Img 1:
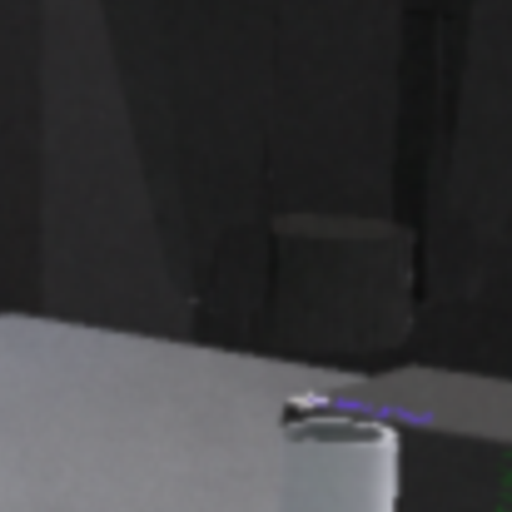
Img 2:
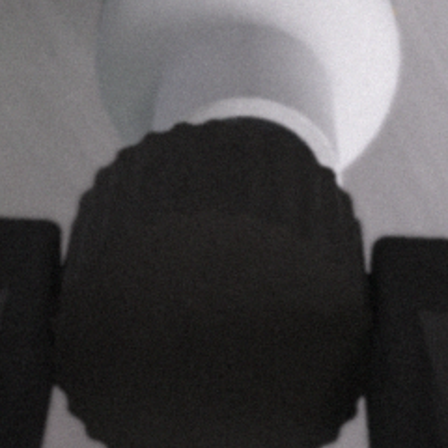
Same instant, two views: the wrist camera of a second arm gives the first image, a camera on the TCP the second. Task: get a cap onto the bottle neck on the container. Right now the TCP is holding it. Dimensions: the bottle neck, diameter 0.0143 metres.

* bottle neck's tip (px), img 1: [338, 432]
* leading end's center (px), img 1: [325, 336]
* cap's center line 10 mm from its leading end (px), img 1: [329, 252]
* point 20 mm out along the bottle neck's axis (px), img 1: [345, 267]
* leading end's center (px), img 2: [215, 253]
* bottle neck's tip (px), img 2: [243, 188]
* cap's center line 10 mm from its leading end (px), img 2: [212, 329]
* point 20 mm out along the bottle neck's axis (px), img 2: [241, 328]
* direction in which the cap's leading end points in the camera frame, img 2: [0.08, -0.48, 0.87]
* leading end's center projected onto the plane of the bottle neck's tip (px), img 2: [218, 177]
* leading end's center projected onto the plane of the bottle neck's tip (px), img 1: [321, 431]
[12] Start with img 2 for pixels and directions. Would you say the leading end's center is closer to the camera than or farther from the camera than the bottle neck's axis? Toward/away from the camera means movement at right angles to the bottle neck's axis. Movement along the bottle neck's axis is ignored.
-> closer
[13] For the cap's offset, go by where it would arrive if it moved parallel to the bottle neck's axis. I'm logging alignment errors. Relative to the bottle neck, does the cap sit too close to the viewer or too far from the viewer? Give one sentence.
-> It sits too close to the viewer.
